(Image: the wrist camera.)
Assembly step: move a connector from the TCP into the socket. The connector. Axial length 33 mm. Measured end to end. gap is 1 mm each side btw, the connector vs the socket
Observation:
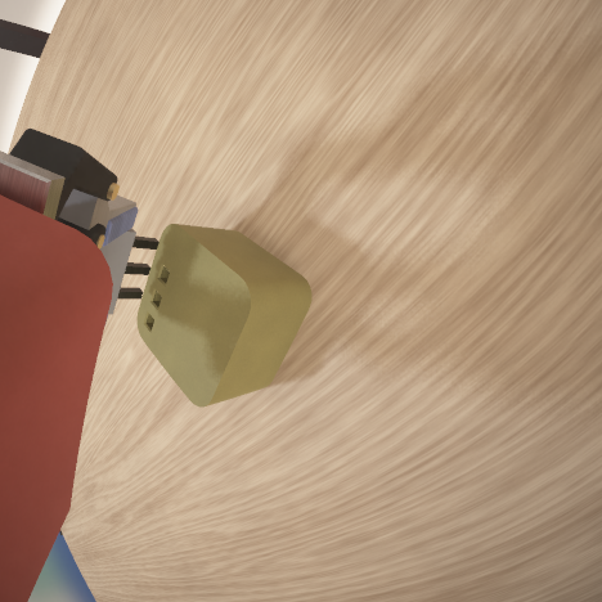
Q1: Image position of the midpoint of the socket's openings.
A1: (155, 299)
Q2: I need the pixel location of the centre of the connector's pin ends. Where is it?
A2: (147, 269)
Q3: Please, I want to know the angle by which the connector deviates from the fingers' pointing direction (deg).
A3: 46°
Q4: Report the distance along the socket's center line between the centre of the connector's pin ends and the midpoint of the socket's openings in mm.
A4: 3.7 mm
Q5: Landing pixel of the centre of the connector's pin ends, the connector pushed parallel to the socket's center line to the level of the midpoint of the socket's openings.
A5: (155, 269)
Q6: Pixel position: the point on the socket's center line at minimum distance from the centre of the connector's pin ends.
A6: (148, 299)
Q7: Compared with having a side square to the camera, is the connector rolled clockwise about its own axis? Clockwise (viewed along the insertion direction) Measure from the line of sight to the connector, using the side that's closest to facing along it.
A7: yes
